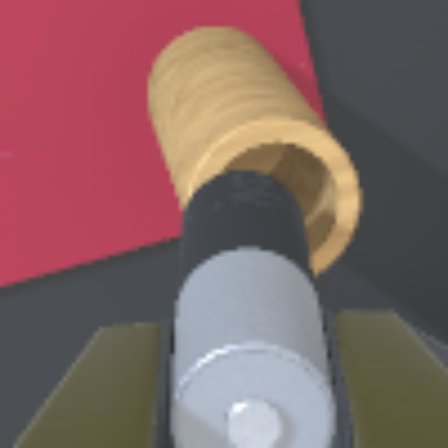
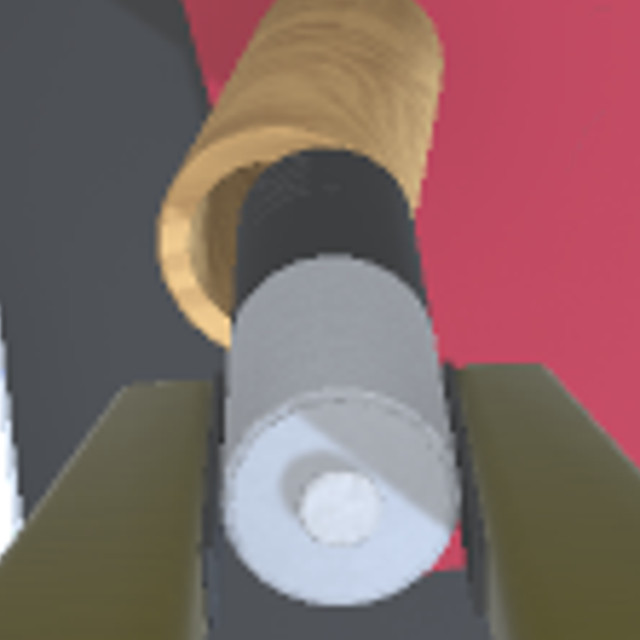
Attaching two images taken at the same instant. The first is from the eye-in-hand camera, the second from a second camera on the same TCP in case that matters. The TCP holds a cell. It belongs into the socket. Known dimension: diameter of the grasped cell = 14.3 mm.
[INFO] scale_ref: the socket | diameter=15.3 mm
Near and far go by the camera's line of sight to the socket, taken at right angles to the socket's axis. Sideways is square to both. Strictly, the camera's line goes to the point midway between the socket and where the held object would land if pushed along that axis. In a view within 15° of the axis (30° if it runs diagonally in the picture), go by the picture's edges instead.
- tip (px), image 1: (243, 227)
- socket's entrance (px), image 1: (274, 206)
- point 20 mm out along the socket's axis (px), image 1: (305, 263)
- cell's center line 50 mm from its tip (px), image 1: (253, 421)
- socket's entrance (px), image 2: (280, 248)
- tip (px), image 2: (325, 229)
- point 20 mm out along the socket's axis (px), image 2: (246, 343)
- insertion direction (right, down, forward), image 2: [0.08, -0.43, 0.90]
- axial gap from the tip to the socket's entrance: 0.9 mm
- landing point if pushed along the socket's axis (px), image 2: (327, 225)
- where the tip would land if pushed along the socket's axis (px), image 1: (241, 225)
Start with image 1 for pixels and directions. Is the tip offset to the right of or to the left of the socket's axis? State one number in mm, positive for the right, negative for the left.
-4.4
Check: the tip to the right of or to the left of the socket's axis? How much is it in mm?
left, 4.4 mm
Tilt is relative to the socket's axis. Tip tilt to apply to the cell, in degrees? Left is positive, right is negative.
+7°
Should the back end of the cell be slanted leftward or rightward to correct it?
It should be slanted rightward.
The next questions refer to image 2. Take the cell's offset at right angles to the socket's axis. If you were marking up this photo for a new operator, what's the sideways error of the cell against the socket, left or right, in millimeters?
Right, 3.0 mm
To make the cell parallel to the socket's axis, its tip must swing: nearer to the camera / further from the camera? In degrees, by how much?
nearer, 3 degrees
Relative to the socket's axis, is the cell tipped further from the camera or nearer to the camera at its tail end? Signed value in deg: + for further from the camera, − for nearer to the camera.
-3
